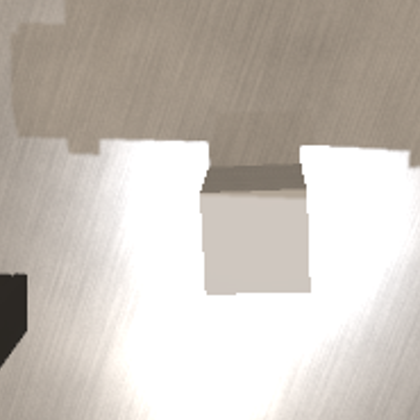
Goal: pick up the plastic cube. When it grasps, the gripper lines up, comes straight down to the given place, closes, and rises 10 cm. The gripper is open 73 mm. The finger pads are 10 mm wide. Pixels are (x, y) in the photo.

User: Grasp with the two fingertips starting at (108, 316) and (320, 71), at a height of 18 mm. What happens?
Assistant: A finger catches its edge, and pushes it aside.
